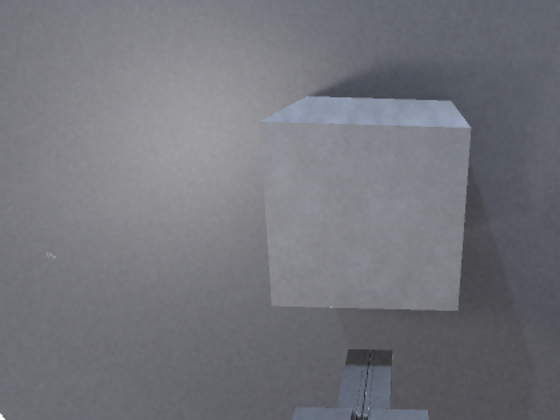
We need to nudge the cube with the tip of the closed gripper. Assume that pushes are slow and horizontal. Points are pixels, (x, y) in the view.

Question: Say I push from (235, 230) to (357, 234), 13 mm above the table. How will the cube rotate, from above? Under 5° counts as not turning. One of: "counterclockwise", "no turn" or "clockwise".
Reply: counterclockwise
